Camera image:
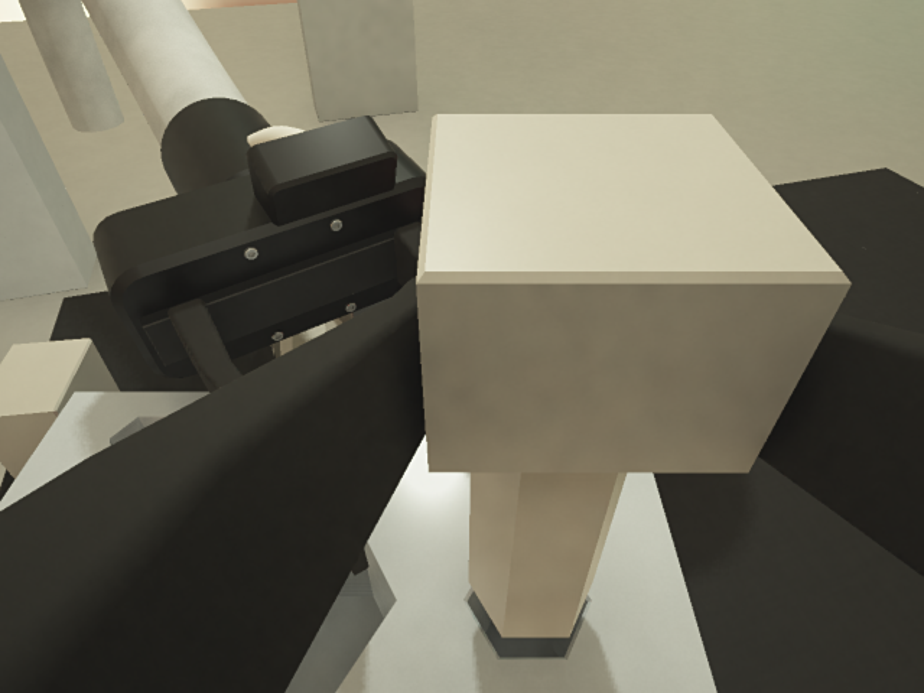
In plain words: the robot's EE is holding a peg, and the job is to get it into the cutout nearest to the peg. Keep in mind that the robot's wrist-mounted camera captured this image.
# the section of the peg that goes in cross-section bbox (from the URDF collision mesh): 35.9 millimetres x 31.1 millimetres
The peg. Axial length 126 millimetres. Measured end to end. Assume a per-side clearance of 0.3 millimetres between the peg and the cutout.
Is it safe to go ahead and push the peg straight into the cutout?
Yes. It's lined up and straight, so push it straight in.
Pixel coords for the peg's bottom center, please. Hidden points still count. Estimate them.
(530, 583)
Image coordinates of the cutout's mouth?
(527, 600)
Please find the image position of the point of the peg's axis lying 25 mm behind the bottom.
(537, 538)
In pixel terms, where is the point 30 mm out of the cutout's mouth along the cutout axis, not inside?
(535, 549)
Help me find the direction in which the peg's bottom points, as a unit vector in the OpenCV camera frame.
[0.00, 0.74, 0.67]
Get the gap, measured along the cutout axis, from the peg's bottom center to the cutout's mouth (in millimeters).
11
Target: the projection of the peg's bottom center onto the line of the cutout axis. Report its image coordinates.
(530, 583)
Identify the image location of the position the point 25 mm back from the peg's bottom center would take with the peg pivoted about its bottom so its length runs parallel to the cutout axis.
(537, 538)
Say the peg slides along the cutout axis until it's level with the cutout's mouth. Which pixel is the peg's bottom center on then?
(527, 600)
